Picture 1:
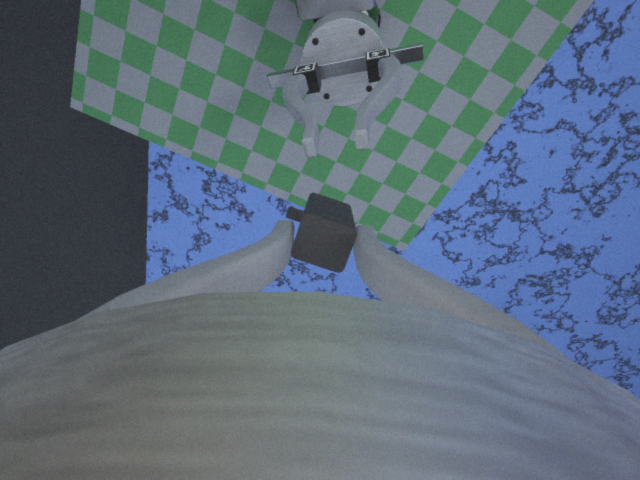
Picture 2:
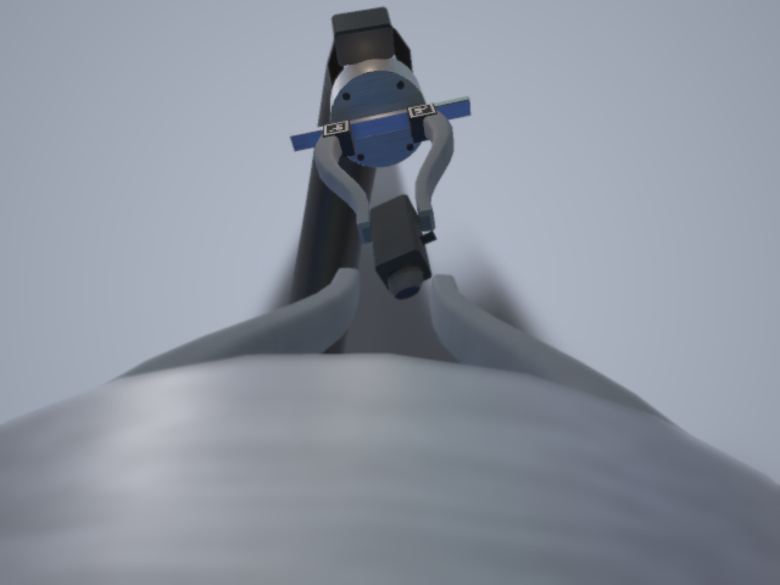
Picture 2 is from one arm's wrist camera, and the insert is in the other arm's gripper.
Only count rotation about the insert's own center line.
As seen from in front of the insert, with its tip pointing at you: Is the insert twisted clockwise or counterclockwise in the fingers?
Counterclockwise

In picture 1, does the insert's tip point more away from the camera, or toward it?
Away

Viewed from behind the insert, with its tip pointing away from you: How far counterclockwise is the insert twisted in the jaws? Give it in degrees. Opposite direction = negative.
-15
